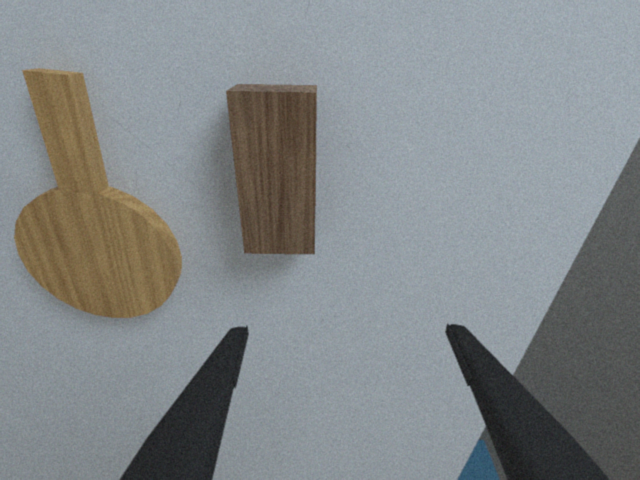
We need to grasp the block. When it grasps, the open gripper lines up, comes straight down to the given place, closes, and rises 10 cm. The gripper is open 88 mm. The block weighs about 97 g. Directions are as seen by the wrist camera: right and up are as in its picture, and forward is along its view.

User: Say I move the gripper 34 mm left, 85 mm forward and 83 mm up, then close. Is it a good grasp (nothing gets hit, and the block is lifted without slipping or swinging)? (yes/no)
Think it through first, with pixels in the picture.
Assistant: Open fingertips: (224, 177) and (351, 175)
Their height above the table: 5 mm
Way in: clear.
The fingers overlap it by 26 mm from their tips.
Width at the pads: 48 mm
Once gripped, the pads press on it head-on.
Weight: about 97 g
Center of mass: (278, 174), 5 mm horizontally from the middle of where it's gripped
The pads can hold that.
Answer: yes

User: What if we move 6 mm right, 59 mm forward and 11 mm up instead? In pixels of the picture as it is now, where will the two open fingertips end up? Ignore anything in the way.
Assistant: (278, 286) and (421, 285)

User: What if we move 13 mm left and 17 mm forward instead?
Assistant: (229, 320) and (407, 319)

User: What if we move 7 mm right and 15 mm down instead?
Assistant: (263, 362) and (460, 360)

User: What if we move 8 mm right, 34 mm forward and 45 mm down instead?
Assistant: (275, 396) and (438, 395)
